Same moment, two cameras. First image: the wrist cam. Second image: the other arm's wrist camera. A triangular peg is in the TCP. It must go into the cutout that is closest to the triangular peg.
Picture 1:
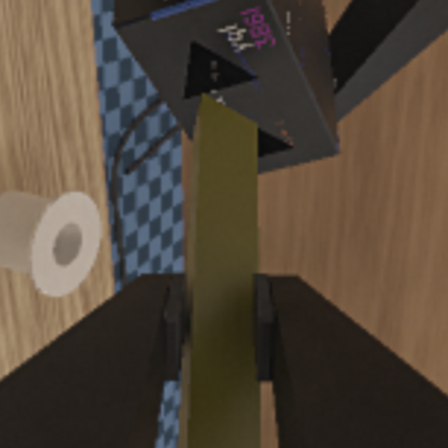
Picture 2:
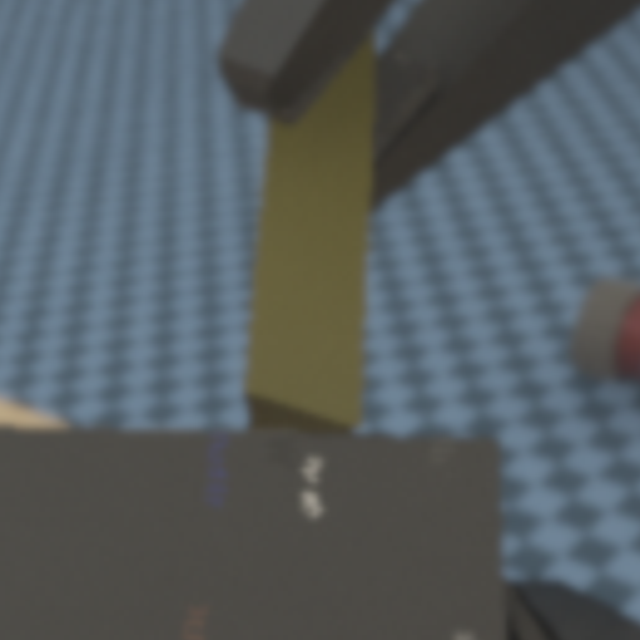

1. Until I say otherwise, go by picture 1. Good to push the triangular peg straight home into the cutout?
Not yet. Move the triangular peg 1.0 mm to the left and 1.7 mm toward the viewer. Then push it straight in.
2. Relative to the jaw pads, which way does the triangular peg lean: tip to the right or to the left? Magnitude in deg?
right, 0.3 degrees
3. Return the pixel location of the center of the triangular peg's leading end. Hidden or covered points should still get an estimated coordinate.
[217, 118]
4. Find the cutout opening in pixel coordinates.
[211, 73]
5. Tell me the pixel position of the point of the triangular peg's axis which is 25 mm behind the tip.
[213, 246]
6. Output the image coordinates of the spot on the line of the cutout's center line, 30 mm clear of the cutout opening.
[209, 219]
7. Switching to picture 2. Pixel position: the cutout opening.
[304, 515]
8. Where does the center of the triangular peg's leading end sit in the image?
[286, 427]
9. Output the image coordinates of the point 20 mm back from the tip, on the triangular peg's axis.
[298, 251]
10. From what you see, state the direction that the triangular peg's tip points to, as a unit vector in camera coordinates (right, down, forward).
[-0.07, 0.87, -0.49]
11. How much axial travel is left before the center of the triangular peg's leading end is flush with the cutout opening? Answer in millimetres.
8.7 mm
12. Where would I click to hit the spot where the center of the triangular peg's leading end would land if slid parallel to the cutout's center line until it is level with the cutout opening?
[280, 513]
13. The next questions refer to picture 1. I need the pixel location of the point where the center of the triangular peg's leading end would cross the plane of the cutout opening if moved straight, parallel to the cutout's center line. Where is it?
[217, 81]
